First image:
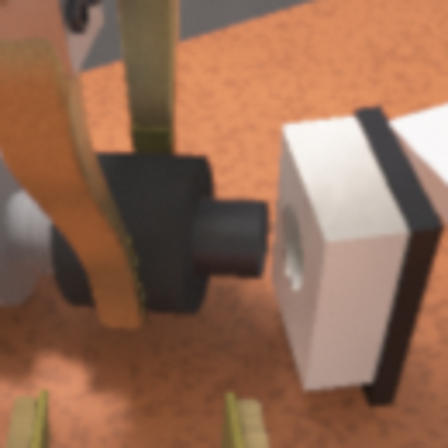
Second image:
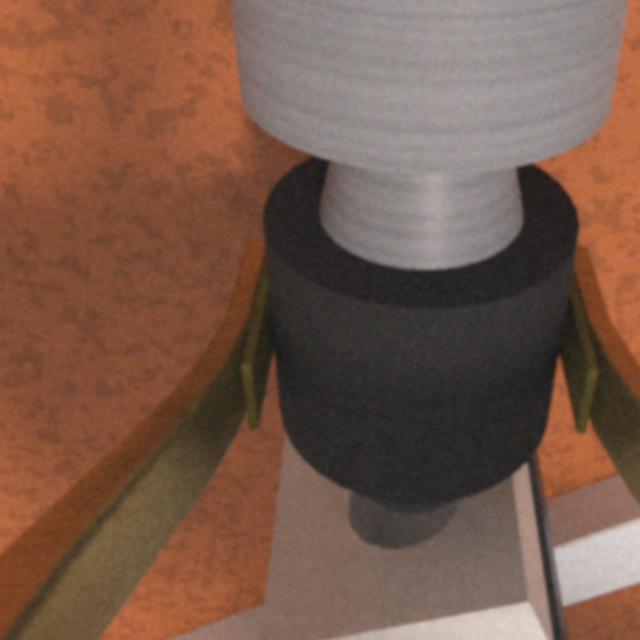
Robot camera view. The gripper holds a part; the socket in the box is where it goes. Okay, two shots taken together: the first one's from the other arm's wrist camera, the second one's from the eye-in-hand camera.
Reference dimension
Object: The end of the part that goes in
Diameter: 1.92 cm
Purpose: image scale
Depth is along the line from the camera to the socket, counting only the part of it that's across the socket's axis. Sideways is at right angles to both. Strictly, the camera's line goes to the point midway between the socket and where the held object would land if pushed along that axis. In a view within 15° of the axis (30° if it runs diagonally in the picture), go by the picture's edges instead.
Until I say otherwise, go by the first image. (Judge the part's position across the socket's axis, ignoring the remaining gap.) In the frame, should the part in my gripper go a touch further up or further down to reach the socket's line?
down
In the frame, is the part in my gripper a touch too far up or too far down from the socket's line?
up
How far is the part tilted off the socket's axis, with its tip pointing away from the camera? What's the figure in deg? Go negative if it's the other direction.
-18
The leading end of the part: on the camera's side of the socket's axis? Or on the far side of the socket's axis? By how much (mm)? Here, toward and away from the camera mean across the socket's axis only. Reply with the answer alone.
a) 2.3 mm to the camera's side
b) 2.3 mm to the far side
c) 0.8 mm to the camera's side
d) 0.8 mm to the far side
b
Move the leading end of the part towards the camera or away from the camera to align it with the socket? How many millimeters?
towards, 2.3 mm
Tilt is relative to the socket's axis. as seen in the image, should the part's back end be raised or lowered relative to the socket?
it should be lowered.
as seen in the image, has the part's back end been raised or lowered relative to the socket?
it's been raised.
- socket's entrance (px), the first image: [292, 246]
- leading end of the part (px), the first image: [264, 240]
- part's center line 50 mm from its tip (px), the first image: [69, 229]
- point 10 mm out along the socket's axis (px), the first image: [250, 251]
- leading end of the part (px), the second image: [412, 464]
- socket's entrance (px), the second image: [404, 489]
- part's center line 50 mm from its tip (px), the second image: [422, 190]
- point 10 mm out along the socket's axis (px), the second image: [383, 453]
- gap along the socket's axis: 6.0 mm
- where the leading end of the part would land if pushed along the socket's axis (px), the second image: [424, 486]
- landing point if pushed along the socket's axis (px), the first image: [289, 237]
